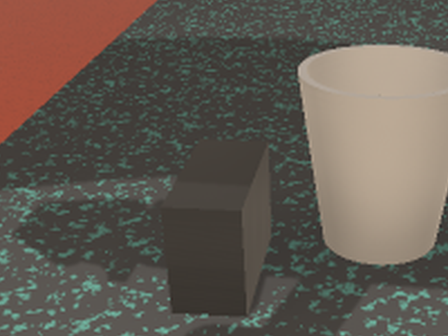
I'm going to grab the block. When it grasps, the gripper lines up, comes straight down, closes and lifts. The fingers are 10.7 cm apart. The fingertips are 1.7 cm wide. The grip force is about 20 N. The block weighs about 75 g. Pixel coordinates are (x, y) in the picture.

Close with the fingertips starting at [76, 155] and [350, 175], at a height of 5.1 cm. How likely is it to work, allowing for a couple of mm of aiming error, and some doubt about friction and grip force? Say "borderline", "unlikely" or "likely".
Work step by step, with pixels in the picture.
Way in: clear.
Between the pads: nothing. They close 0.5 cm short of it.
Answer: unlikely
